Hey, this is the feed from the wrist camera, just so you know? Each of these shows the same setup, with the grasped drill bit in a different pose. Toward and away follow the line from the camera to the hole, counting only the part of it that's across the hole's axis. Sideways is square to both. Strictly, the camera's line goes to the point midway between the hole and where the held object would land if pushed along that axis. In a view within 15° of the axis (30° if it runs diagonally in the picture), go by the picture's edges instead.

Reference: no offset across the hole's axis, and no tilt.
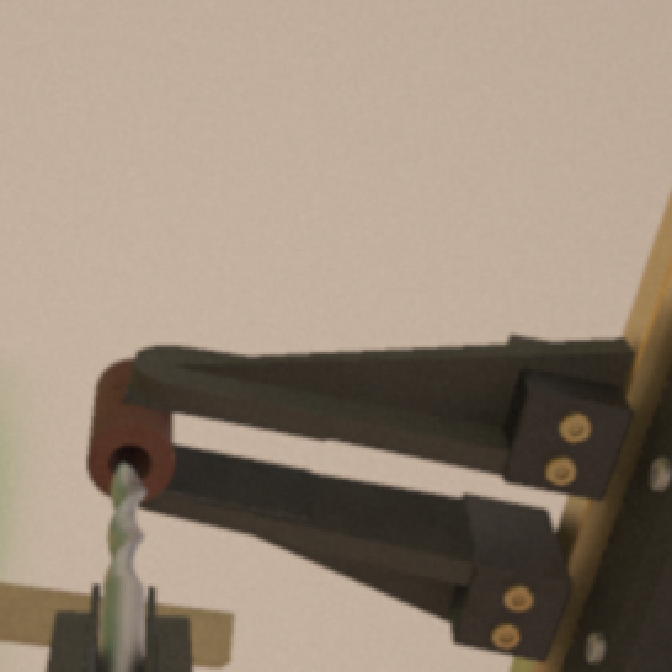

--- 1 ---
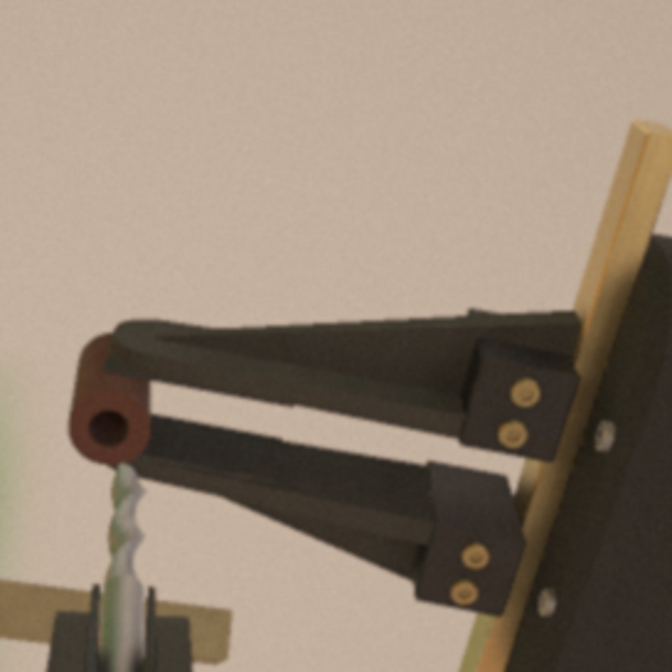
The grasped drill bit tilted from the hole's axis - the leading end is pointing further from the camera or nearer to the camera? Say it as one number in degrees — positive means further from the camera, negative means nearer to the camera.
0.0
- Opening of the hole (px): (108,428)
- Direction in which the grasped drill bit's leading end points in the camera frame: [0.00, -0.43, 0.90]
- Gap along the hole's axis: 19.3 mm

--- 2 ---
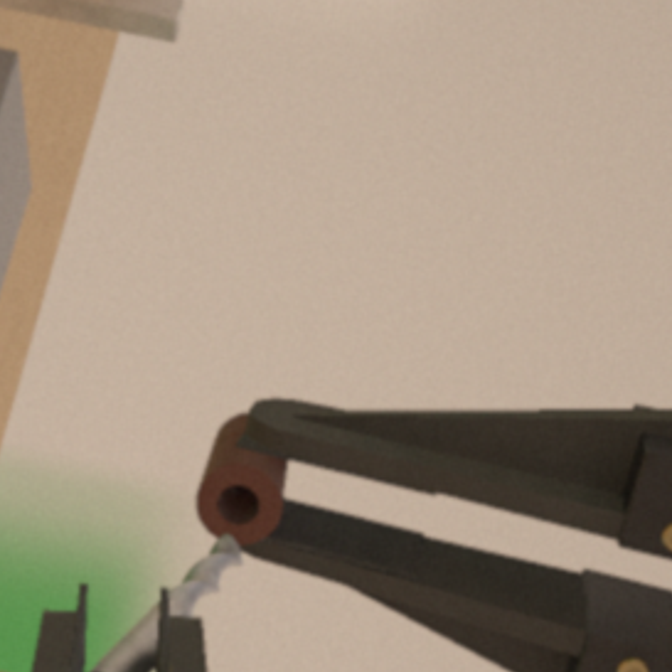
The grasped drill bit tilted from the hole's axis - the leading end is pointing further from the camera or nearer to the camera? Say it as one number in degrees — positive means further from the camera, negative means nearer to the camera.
5.2
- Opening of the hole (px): (238,505)
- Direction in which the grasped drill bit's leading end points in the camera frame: [0.31, -0.19, 0.93]
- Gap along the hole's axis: 9.4 mm

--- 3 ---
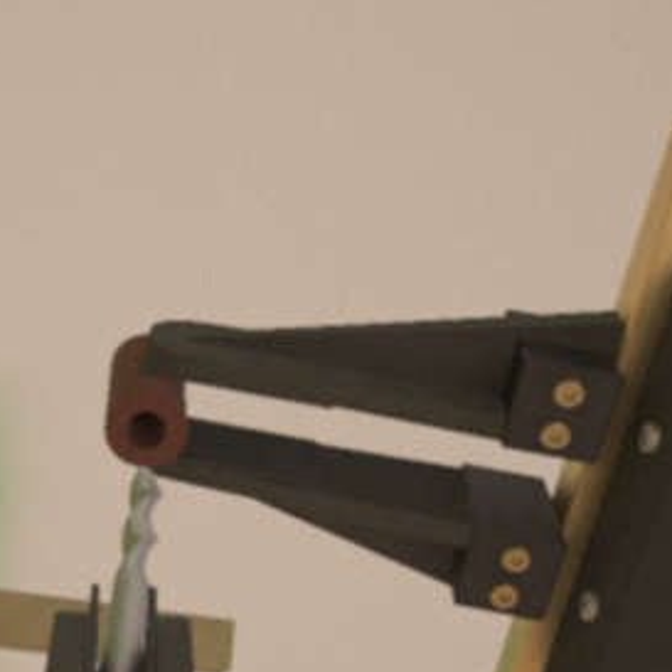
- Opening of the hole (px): (145,430)
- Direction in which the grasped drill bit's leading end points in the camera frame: [0.06, -0.42, 0.90]
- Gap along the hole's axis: 17.1 mm

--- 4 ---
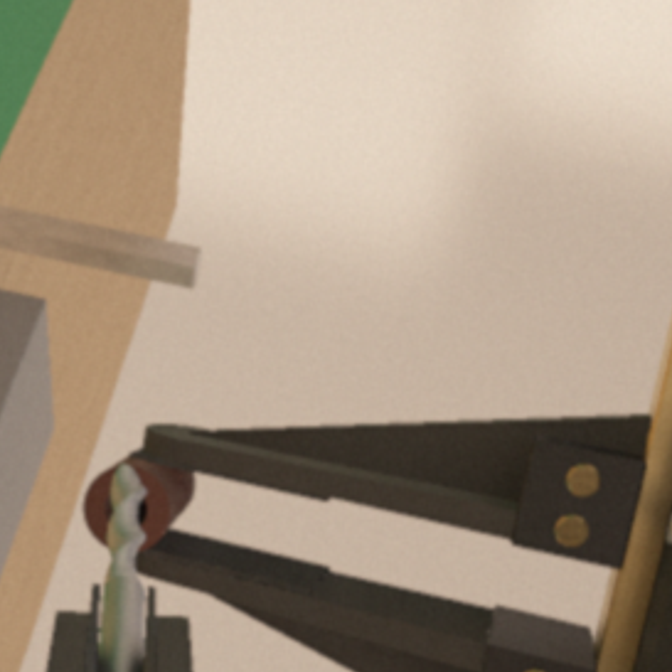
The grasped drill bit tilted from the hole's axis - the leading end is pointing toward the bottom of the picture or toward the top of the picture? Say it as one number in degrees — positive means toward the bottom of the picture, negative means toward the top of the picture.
-18.7
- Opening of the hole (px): (126,509)
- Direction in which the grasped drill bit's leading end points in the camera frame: [0.00, -0.43, 0.90]
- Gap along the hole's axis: 2.1 mm

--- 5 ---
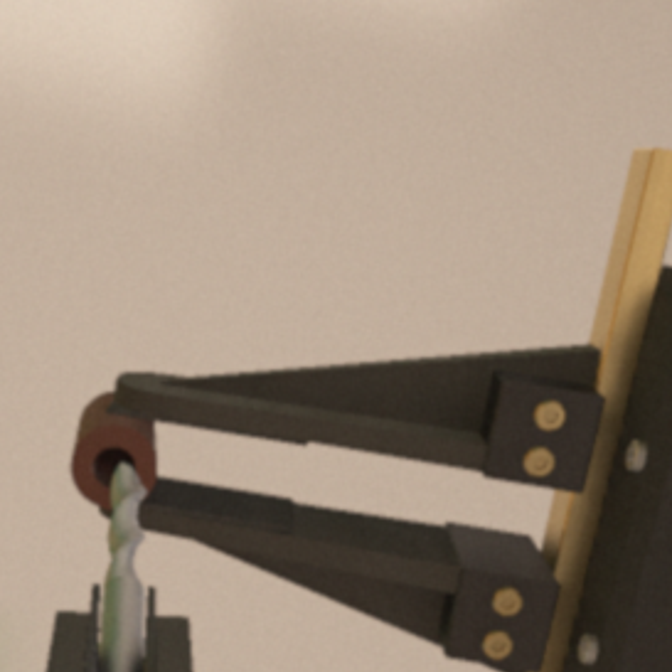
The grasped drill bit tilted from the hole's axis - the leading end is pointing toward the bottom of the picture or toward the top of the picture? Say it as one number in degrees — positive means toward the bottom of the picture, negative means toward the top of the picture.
-11.8
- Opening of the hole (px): (114,467)
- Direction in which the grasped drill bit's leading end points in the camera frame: [0.00, -0.43, 0.90]
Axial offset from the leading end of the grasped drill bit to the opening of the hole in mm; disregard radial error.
Hard to tell from nearly end-on: roughly 0 to 10 mm. A side view would settle it.

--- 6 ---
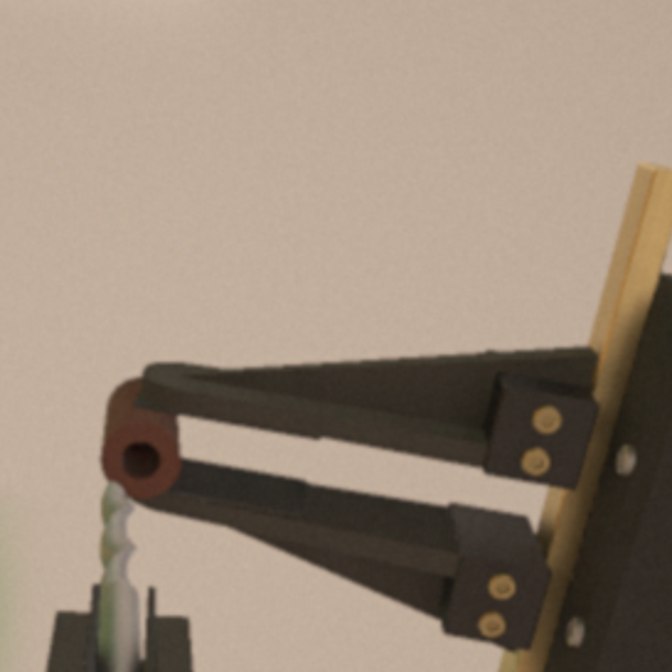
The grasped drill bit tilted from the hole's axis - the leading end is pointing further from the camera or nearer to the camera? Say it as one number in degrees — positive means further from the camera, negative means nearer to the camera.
-2.6
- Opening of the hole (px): (140,460)
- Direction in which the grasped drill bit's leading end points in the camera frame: [-0.03, -0.37, 0.93]
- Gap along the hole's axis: 21.9 mm

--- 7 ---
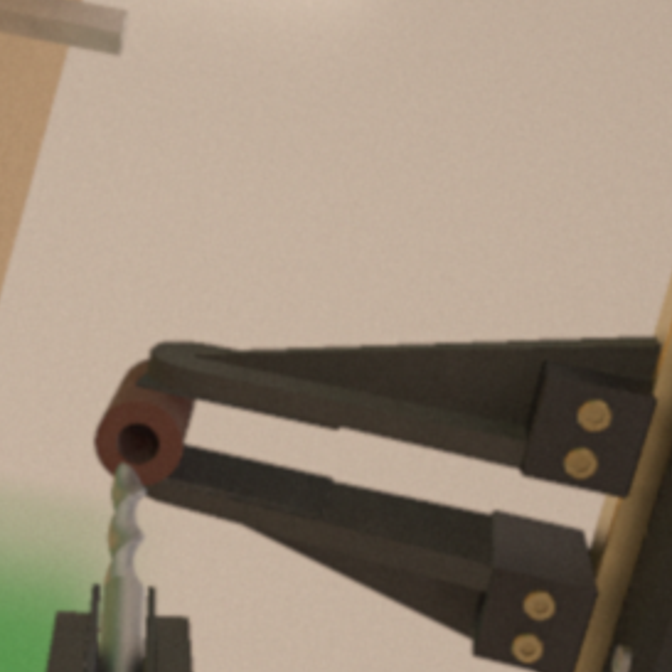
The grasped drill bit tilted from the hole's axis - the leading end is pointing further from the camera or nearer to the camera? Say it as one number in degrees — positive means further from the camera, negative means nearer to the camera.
-4.6
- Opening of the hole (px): (137,443)
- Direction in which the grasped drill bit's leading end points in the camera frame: [0.00, -0.43, 0.90]
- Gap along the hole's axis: 4.8 mm
